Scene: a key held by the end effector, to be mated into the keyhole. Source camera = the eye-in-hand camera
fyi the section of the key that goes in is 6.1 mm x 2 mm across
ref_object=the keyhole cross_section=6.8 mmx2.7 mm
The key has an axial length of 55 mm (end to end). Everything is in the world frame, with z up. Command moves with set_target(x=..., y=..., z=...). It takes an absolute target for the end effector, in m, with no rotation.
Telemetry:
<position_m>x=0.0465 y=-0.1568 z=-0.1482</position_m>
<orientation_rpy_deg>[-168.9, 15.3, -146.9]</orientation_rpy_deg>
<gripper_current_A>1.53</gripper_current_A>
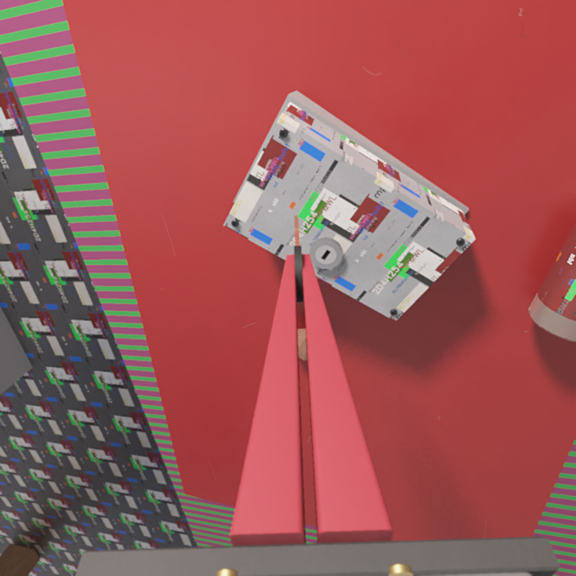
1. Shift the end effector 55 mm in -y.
set_target(x=0.0465, y=-0.2118, z=-0.1482)
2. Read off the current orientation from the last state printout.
[-168.9, 15.3, -146.9]
